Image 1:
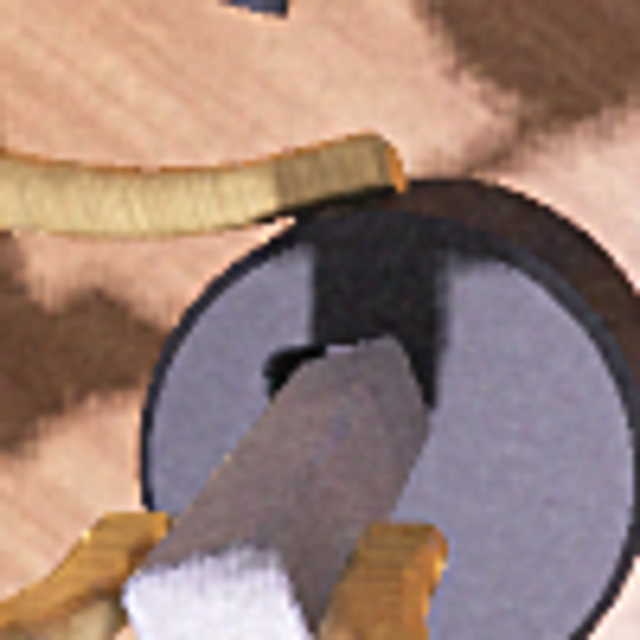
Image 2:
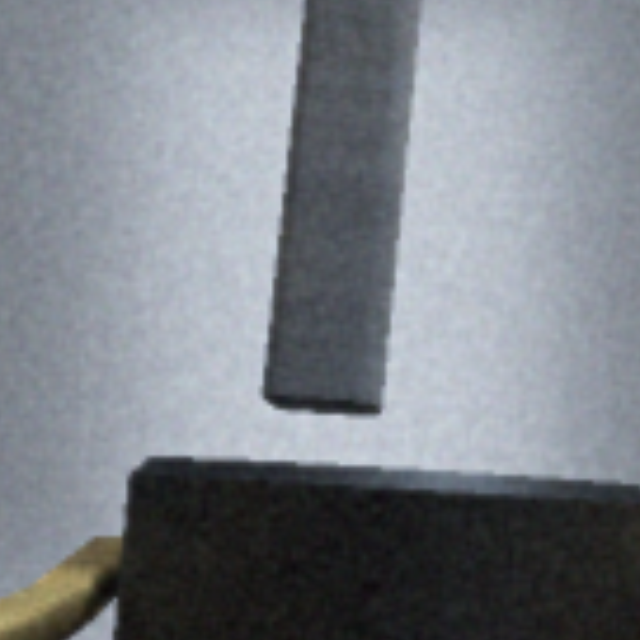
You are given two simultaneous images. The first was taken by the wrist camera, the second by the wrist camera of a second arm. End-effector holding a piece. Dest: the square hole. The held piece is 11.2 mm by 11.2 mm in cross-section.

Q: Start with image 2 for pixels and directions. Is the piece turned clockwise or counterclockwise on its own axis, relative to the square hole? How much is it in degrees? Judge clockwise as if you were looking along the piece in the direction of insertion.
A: 12° counterclockwise
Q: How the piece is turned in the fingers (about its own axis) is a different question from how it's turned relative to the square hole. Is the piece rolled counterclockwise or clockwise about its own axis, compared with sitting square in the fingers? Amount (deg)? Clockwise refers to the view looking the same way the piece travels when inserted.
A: 21° counterclockwise
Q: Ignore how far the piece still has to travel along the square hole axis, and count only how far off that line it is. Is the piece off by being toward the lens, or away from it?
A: Away from the lens, 5 mm.
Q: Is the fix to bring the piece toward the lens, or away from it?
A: Toward the lens, 5 mm.
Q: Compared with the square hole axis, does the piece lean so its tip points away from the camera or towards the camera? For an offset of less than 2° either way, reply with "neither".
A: Towards
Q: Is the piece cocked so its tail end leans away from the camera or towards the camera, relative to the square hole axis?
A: Away
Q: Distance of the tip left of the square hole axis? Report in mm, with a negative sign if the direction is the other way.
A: 0
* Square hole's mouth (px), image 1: x=331, y=405
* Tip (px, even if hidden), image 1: x=363, y=402
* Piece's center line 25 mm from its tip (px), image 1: x=324, y=465
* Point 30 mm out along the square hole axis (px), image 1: x=262, y=481
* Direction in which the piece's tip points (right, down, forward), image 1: [0.01, -0.16, 0.99]
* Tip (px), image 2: x=322, y=408
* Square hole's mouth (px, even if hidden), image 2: x=313, y=467
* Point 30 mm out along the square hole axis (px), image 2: x=337, y=169
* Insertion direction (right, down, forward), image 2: [-0.06, 0.99, -0.12]
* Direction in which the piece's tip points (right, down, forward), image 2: [-0.07, 0.98, -0.17]
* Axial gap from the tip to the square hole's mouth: 6 mm
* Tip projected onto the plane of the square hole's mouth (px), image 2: x=317, y=468
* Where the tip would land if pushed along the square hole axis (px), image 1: x=375, y=389
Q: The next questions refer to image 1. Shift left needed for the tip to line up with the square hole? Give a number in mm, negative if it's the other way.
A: 4
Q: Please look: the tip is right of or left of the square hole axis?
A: Right
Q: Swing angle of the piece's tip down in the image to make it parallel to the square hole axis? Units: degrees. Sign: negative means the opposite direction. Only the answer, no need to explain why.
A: 0
